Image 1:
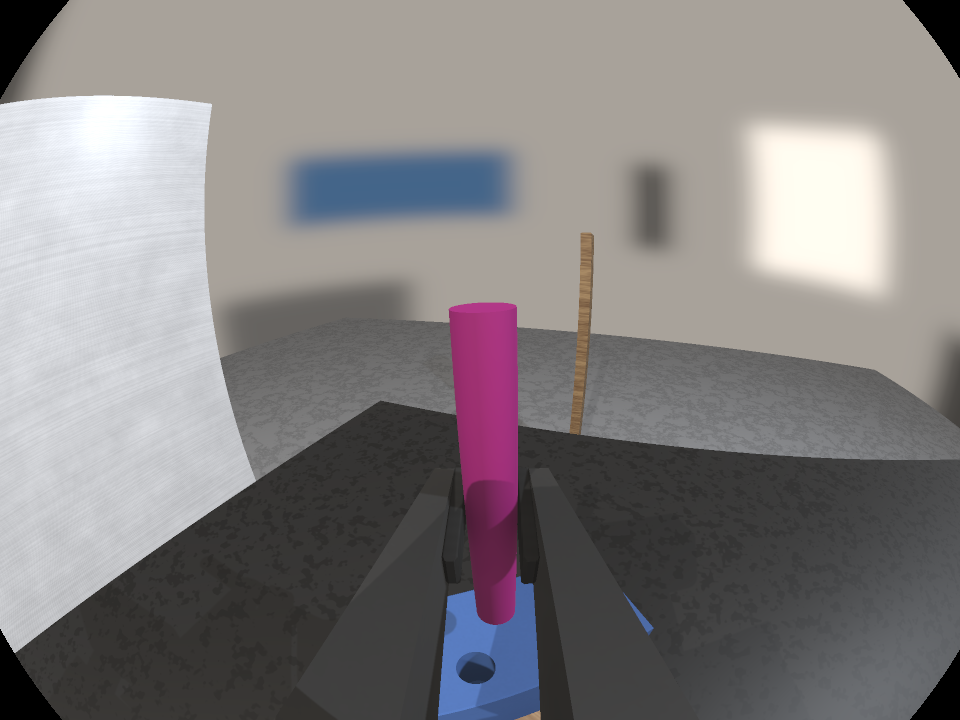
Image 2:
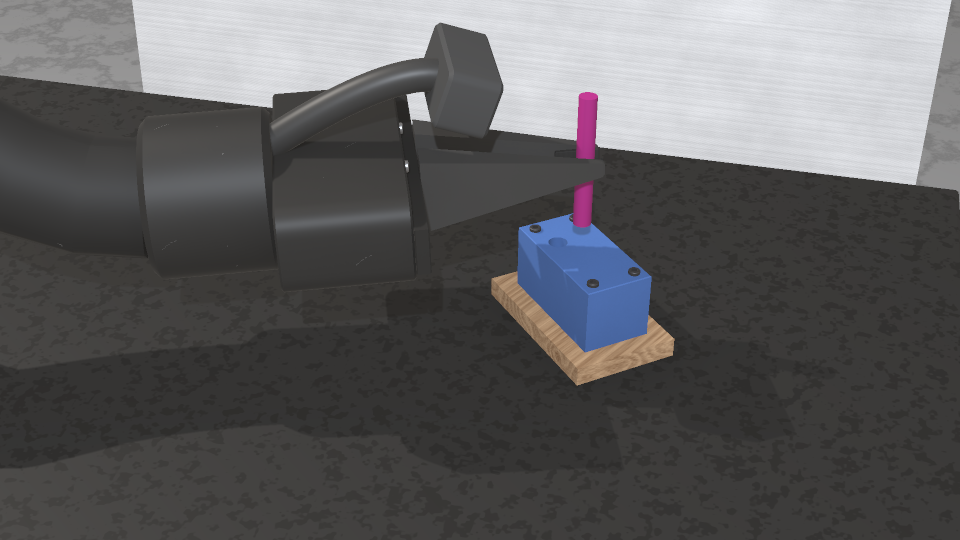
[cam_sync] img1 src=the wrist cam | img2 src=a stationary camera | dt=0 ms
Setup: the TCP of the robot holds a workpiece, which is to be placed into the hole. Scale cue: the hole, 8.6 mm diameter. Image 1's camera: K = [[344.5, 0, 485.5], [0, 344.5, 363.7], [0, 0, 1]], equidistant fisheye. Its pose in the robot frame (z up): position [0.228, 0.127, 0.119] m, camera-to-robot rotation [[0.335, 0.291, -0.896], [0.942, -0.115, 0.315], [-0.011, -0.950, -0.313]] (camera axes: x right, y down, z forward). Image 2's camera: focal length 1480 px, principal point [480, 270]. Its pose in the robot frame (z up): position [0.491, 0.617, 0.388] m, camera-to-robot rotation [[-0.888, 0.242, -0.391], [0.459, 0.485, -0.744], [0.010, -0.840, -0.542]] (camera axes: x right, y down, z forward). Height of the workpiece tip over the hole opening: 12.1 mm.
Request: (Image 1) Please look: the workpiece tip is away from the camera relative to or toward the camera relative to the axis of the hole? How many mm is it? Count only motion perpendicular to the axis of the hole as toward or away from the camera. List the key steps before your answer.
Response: Image 1: leading end at [495, 609], hole at [475, 667]
Image 2: leading end at [582, 222], hole at [557, 242]
Let g be the gap along the axis, d the offset away from image 1's camera, and s the offset to the right in image 1
s ≈ 4.7 mm
In image 1 it looks 12.8 mm out along the axis: 0.36 g + 0.93 d - 0.07 s = 12.8
In image 2 it looks 9.0 mm out along the axis: 0.85 g + 0.12 d - 0.51 s = 9.0
Solving: g = 12.1 mm, d = 9.4 mm
Final answer: away, 9.4 mm
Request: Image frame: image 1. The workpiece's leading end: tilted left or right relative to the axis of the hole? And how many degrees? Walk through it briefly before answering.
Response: Leading end at [495, 609]
50 mm back along its center line: [486, 393]
If it were straight, that would be at [497, 393]
The difference has a component of 11.3 px left
At about 7.83 px/mm, that's 11.3 / 7.83 = 1.4 mm
Its back end leans asin(1.4 / 50) = 2° that way, so its leading end points right
Final answer: right, 2°
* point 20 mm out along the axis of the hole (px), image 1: [472, 630]
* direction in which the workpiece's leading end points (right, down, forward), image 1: [0.04, 0.95, 0.31]
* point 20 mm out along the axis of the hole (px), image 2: [559, 203]
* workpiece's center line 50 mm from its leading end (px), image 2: [587, 120]
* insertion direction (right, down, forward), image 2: [-0.01, 0.84, 0.54]
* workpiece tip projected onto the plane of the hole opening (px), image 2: [580, 246]
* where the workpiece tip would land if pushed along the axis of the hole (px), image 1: [495, 633]
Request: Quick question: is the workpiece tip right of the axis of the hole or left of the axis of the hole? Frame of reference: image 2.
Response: right
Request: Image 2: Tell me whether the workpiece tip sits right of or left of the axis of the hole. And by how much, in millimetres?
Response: right, 10.2 mm
